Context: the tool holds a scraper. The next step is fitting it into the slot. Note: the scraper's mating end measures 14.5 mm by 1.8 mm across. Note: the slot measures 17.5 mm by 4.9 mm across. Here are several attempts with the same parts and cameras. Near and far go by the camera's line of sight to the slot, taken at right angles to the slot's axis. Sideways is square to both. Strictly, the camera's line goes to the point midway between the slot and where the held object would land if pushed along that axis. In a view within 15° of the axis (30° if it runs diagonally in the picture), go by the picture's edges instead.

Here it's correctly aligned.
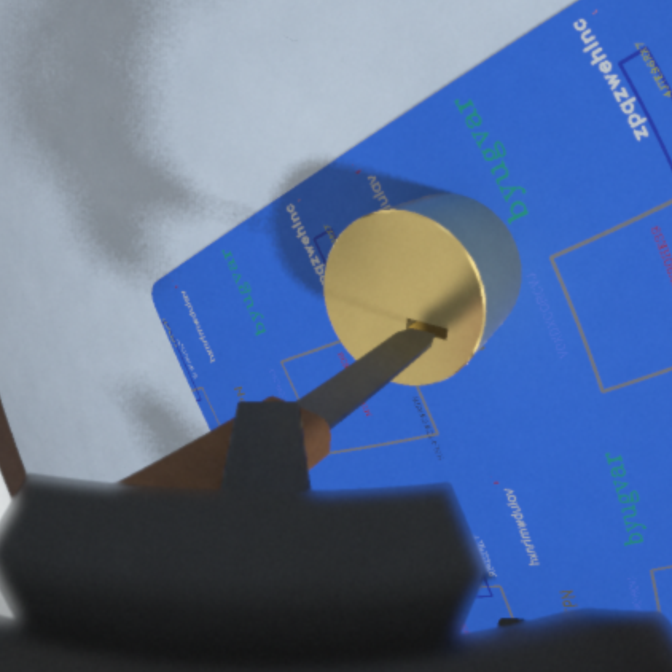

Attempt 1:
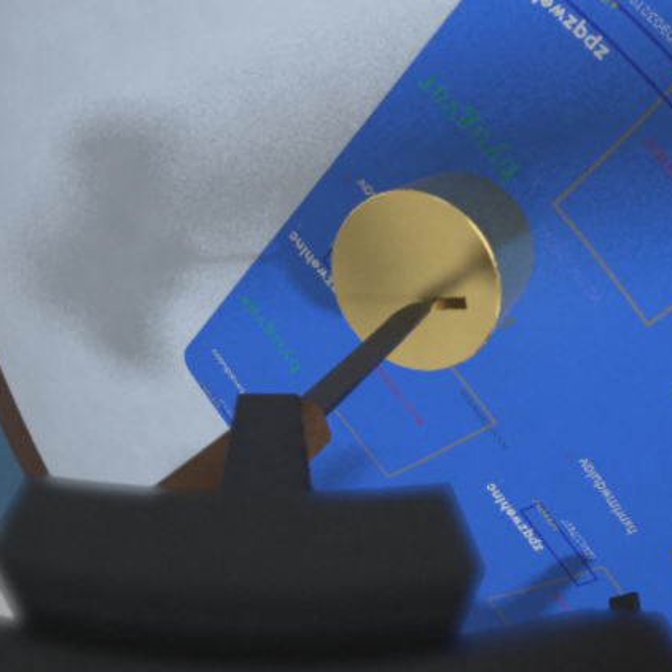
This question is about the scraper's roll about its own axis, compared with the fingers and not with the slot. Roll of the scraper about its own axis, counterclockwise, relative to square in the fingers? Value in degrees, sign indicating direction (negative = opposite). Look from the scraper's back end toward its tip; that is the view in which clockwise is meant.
22
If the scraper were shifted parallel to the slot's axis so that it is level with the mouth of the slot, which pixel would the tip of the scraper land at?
(424, 300)

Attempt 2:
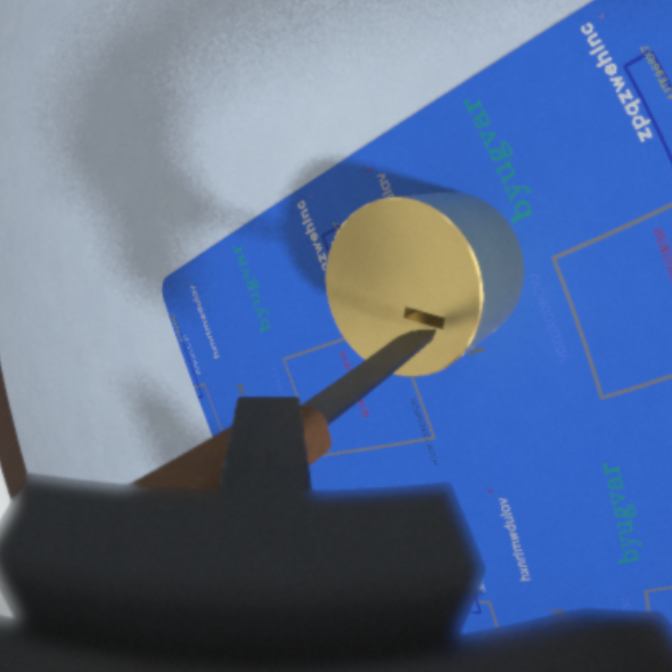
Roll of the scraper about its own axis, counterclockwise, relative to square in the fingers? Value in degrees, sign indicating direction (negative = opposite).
18
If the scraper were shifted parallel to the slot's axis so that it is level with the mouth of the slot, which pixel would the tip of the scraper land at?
(428, 328)

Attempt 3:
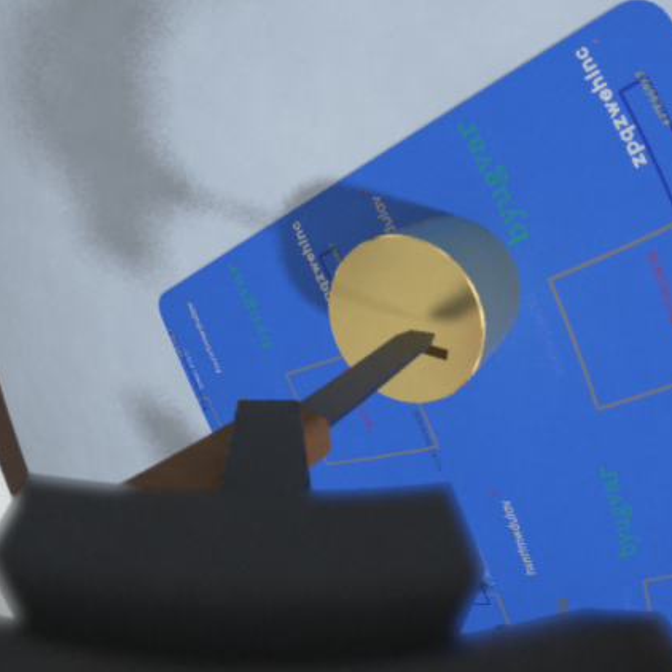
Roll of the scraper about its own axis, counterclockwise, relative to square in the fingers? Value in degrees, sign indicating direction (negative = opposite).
7
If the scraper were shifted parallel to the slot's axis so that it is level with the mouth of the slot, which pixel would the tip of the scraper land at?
(431, 325)

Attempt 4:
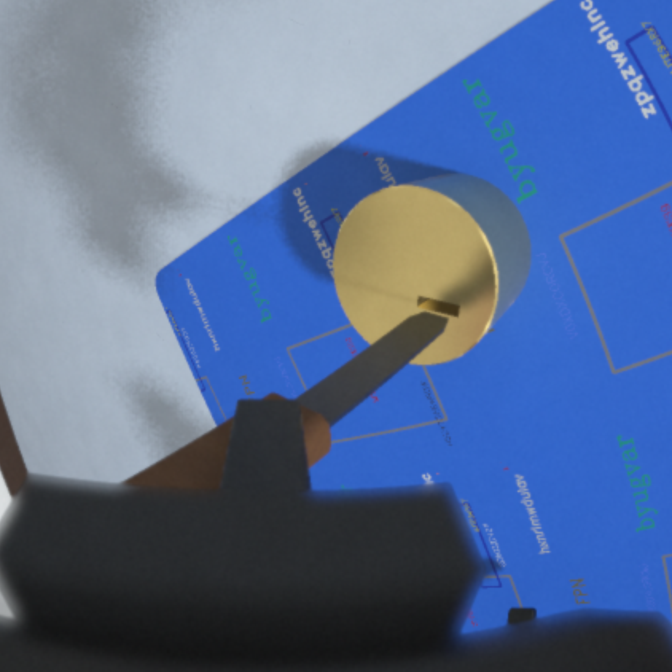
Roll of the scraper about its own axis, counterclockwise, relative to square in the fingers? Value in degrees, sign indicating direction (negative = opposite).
0
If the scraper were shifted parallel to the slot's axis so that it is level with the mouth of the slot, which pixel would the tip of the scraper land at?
(443, 310)
